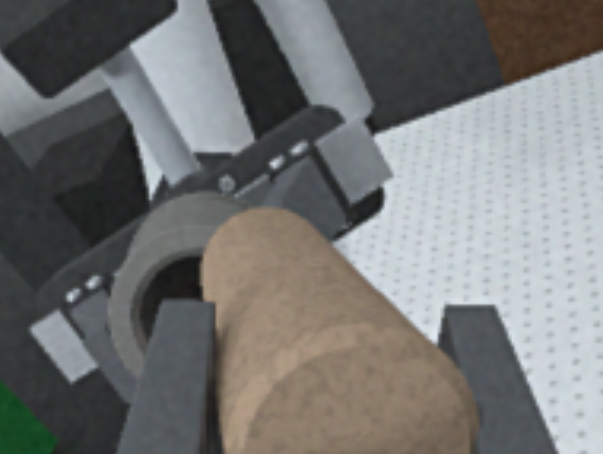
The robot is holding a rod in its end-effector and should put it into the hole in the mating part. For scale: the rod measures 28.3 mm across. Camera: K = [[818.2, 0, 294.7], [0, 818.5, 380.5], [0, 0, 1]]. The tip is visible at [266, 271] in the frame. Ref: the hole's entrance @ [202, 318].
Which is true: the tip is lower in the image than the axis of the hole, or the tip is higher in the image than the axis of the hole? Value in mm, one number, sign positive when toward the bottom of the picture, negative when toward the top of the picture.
-13.5
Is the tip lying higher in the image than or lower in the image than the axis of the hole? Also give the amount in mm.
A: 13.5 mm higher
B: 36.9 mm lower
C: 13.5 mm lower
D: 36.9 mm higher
A
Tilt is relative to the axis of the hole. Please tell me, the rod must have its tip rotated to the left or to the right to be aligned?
To the right.
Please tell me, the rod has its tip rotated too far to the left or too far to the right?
Too far to the left.
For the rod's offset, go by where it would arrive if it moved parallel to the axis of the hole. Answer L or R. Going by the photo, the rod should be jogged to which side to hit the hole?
L
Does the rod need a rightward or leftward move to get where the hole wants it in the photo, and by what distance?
Leftward, 14.7 mm
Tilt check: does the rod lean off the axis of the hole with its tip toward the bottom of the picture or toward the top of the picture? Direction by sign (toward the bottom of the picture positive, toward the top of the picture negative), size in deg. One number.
0.2
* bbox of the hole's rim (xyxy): [139, 256, 264, 376]
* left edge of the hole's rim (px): [139, 319]
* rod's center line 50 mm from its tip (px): [297, 334]
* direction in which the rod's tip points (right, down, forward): [-0.13, -0.33, 0.94]
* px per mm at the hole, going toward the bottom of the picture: 4.1
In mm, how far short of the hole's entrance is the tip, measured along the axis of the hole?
Can't tell exactly from this far: roughly 0 to 19 mm. A closer look would help.
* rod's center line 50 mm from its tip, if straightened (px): [279, 336]
